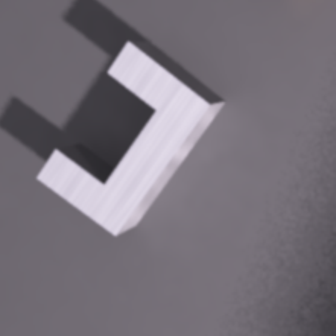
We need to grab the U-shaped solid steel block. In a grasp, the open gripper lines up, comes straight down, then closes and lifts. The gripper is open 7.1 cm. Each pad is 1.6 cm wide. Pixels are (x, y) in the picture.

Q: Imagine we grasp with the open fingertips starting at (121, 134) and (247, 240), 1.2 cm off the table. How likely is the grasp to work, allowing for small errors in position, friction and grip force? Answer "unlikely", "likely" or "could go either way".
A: likely
